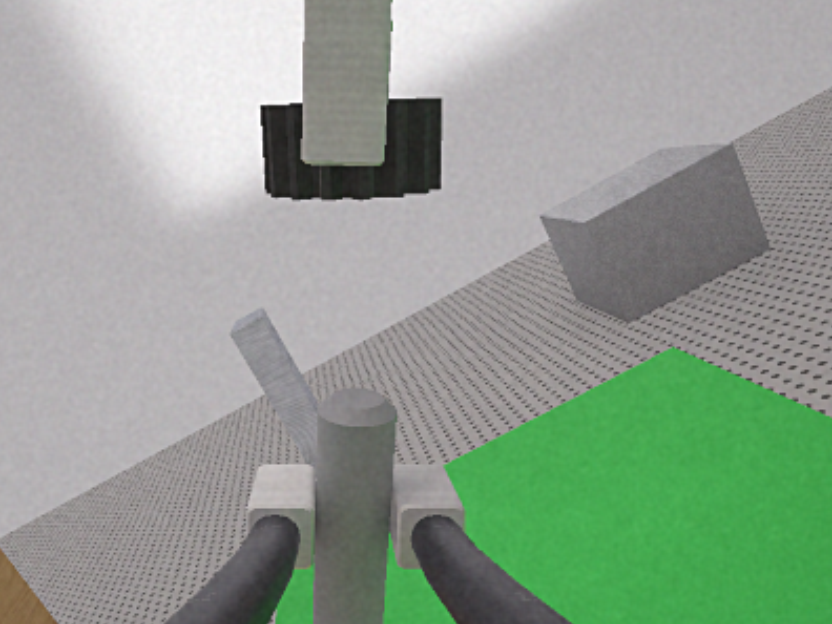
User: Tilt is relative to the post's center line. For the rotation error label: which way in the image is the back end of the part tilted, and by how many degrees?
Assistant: Left, 3.6°
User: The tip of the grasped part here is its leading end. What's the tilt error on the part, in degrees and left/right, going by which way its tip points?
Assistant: 3.6° right
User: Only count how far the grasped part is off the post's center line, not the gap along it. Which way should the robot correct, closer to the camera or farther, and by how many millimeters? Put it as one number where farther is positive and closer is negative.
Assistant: -15.0 mm
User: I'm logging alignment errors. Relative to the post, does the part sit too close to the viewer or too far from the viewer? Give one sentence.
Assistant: It sits too far from the viewer.
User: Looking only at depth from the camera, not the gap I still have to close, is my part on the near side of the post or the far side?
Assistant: It's on the far side.
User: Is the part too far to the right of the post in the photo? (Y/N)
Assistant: N
